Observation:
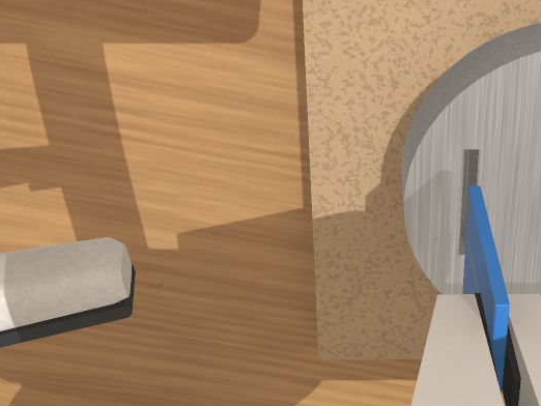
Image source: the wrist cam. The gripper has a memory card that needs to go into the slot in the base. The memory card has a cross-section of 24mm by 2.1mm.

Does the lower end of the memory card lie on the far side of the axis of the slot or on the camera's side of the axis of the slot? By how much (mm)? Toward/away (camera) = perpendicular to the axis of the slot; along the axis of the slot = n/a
0.1 mm to the far side
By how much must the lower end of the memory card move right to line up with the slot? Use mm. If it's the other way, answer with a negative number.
+1.0
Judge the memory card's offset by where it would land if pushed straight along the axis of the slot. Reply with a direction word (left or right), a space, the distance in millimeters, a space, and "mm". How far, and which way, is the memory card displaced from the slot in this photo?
left 1.0 mm
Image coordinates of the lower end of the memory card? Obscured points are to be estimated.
[471, 240]
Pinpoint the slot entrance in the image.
[468, 205]
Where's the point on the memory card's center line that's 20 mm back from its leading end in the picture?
[485, 313]
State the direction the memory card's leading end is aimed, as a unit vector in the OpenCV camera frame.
[-0.01, -0.43, 0.90]
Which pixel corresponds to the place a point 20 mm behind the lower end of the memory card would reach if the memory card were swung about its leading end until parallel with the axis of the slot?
[485, 312]
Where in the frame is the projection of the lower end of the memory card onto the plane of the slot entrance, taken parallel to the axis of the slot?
[464, 206]
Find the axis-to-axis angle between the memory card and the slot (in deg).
0.8
